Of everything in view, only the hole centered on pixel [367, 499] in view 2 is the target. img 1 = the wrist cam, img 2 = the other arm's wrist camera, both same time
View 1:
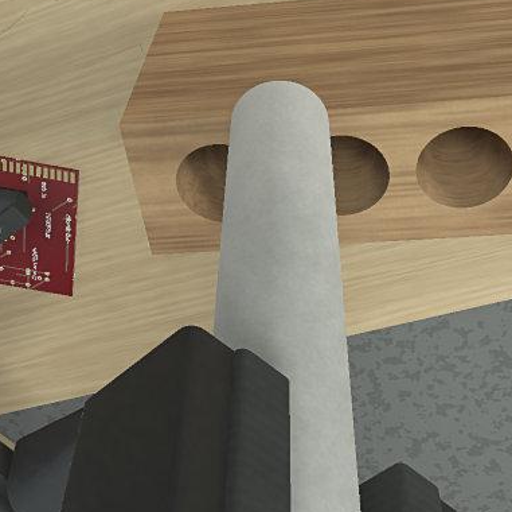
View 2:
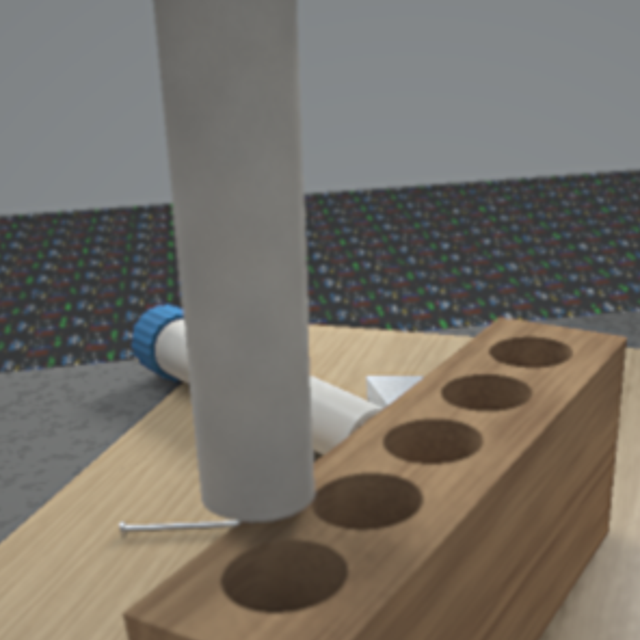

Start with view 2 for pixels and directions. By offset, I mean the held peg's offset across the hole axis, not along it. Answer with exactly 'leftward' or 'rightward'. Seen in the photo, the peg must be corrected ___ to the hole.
rightward

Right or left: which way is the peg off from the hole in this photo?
It's off to the left.
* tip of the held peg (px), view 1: [279, 124]
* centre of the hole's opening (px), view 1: [341, 176]
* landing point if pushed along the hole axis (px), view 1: [280, 116]
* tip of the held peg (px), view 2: [258, 494]

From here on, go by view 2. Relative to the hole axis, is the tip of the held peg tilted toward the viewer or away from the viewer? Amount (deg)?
toward, 2°

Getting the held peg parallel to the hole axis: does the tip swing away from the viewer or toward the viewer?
away
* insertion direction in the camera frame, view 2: [0.02, 0.87, 0.50]
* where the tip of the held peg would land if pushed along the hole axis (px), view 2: [260, 509]

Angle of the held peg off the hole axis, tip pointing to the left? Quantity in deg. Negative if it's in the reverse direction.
2
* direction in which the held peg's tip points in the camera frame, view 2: [-0.01, 0.89, 0.45]

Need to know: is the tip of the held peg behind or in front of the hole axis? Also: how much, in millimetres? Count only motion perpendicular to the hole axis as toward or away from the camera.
in front, 0.1 mm

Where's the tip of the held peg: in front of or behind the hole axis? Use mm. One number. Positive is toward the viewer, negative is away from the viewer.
0.1
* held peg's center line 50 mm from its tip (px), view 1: [279, 284]
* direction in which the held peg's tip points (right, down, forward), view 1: [0.00, -0.61, 0.79]
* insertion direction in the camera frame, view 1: [0.06, -0.60, 0.79]
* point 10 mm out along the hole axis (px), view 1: [341, 203]
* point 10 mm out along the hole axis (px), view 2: [364, 451]

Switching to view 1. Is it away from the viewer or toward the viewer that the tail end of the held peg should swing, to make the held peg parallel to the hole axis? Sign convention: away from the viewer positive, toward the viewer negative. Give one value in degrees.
0
